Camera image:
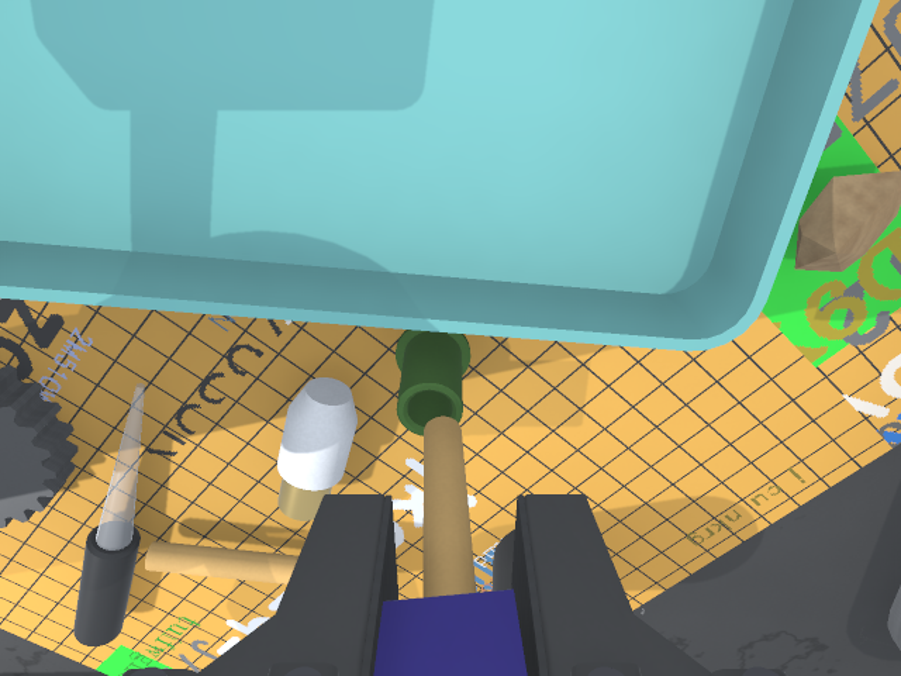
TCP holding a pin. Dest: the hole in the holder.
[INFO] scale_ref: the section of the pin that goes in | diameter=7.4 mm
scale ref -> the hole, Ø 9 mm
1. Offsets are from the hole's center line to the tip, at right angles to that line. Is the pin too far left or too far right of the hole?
right
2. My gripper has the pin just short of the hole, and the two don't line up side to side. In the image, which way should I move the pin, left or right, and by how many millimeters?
Left, 3 mm
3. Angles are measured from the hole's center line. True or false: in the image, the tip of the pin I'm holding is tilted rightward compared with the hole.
False
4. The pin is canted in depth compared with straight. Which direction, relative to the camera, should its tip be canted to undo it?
Toward the camera
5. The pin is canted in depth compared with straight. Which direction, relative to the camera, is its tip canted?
Away from the camera
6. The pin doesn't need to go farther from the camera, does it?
No, it doesn't.
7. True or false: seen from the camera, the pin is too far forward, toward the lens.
False
